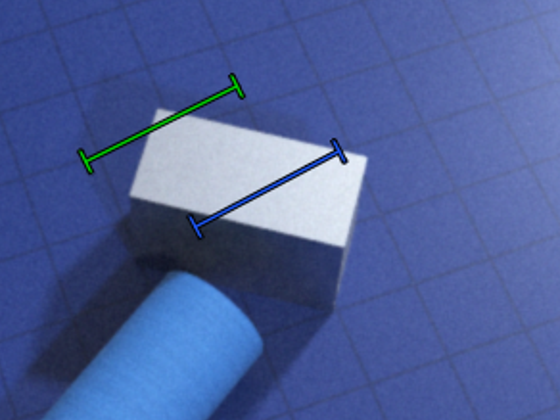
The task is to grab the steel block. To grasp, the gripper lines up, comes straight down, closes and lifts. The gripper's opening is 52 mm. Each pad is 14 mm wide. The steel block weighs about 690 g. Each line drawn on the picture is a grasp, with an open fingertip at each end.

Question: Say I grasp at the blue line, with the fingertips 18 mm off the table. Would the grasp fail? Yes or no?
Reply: Yes
